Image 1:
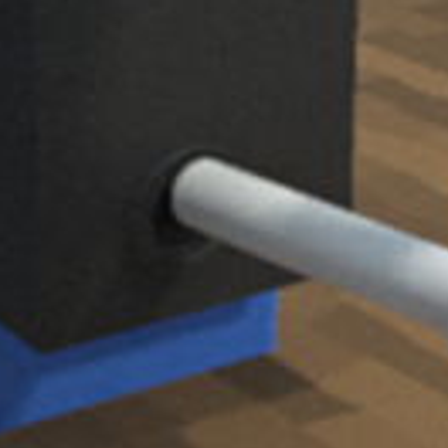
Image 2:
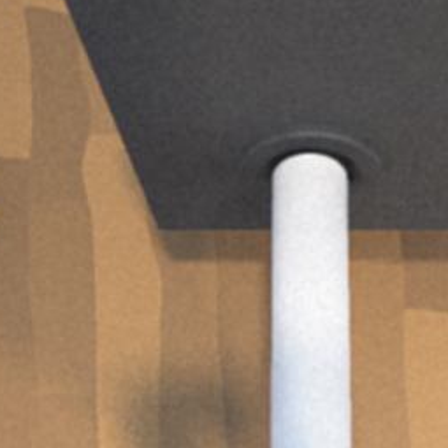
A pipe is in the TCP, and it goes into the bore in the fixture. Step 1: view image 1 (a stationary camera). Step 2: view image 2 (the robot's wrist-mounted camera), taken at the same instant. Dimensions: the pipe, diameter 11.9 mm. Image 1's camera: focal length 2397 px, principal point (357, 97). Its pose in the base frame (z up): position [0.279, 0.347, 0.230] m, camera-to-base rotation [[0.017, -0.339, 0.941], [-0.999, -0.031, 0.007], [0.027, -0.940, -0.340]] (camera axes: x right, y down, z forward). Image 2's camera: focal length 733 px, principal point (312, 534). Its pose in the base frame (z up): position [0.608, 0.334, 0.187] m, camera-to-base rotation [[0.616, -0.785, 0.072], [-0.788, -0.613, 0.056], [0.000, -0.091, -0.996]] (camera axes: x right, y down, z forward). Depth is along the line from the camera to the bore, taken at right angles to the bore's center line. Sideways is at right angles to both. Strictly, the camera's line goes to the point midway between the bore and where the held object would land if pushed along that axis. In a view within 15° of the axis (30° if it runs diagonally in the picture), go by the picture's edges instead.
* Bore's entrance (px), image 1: (192, 214)
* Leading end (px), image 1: (201, 193)
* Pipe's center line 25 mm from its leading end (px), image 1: (286, 227)
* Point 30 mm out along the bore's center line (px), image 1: (293, 273)
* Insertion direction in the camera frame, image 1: [-0.60, -0.29, 0.75]
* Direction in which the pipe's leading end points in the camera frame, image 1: [-0.61, -0.19, 0.77]
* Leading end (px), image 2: (309, 180)
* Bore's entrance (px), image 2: (310, 180)
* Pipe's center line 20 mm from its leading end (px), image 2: (310, 294)
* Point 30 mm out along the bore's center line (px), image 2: (310, 353)
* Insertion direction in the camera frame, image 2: [0.00, -1.00, 0.09]
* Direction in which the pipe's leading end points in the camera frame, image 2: [-0.01, -0.98, 0.19]
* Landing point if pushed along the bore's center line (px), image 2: (309, 163)
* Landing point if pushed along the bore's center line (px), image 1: (192, 188)
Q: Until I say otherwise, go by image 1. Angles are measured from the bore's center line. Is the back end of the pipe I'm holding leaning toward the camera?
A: Yes.
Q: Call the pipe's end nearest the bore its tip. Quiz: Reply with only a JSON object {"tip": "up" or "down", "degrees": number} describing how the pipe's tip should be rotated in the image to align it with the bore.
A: {"tip": "up", "degrees": 5}
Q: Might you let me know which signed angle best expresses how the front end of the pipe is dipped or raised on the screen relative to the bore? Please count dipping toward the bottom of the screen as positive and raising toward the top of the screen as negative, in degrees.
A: +5°
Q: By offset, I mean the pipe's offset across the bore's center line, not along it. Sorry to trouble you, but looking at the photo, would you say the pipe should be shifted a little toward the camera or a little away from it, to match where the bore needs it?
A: away
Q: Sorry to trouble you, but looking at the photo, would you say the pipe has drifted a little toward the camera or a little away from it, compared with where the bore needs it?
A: toward
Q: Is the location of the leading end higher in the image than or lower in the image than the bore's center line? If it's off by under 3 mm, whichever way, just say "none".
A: Higher
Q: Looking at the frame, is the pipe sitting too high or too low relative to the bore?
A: Too high
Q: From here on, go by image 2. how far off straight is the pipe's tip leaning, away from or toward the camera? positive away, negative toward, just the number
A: +6°
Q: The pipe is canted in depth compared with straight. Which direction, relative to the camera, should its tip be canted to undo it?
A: Toward the camera
